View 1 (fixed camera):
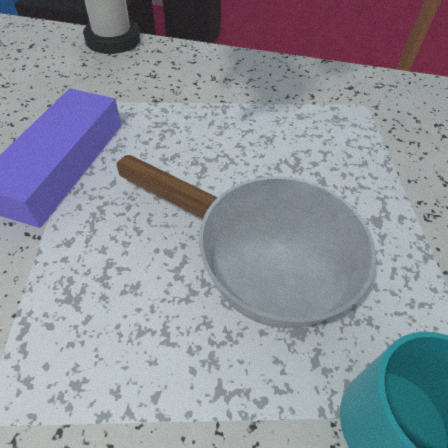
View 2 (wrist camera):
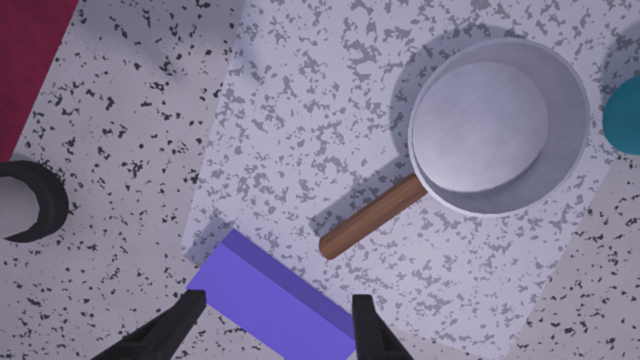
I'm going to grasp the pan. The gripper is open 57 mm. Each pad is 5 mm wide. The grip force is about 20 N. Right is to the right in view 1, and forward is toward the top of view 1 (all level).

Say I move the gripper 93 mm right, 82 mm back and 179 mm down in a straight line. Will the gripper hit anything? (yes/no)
no
